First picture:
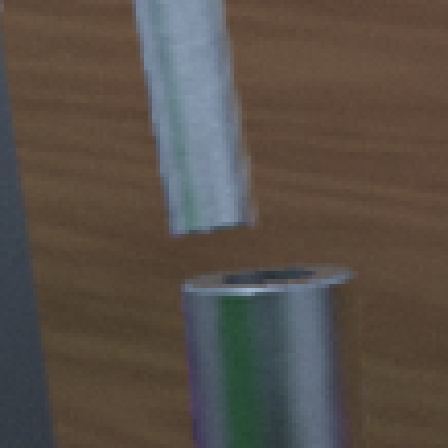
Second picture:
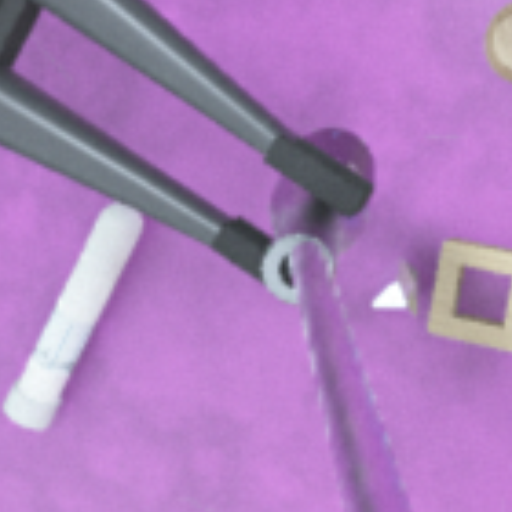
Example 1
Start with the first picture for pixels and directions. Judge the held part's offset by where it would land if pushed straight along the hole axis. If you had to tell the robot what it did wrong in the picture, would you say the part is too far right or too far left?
I'd say it's too far left.
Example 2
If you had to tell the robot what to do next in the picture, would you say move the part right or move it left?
I'd say move it right.
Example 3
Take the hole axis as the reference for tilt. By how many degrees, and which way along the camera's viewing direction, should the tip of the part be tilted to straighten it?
7° away from the camera
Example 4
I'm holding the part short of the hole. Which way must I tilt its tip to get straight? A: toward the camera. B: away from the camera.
B
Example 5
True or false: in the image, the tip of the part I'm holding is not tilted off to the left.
True
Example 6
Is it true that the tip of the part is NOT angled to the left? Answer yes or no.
yes
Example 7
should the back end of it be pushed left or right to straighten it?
right
